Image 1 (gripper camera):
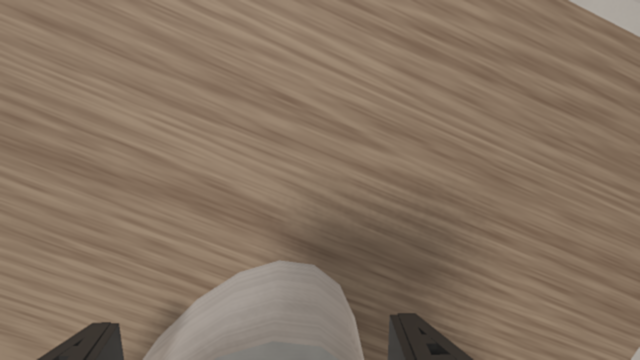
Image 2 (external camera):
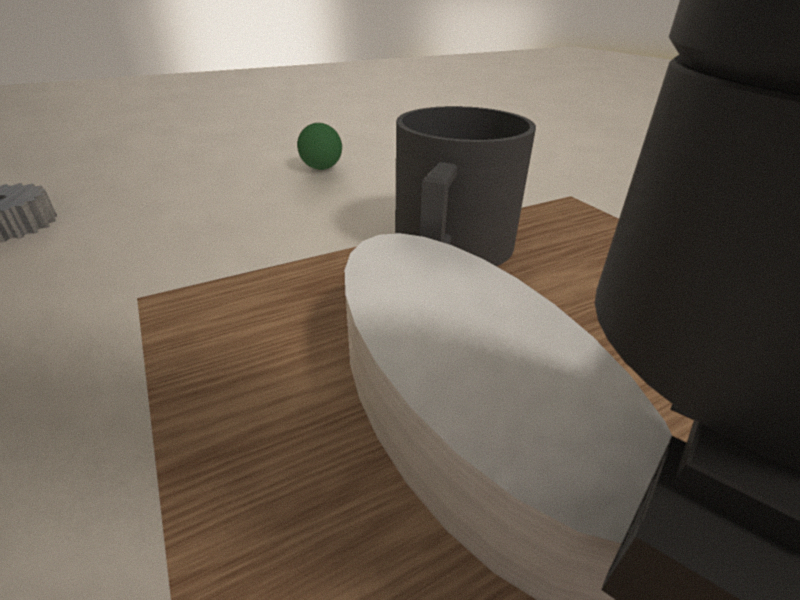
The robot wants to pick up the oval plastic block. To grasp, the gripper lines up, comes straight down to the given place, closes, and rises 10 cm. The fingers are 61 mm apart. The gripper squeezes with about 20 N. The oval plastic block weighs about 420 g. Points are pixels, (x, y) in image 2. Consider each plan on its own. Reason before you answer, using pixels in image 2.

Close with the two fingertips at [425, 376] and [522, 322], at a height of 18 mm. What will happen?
Way in: a finger hits the oval plastic block at [413, 322].
Answer: A finger hits the oval plastic block on the way in.

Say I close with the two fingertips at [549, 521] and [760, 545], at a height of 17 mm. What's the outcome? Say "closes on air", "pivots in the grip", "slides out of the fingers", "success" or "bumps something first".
Way in: a finger hits the oval plastic block at [559, 448].
Answer: bumps something first
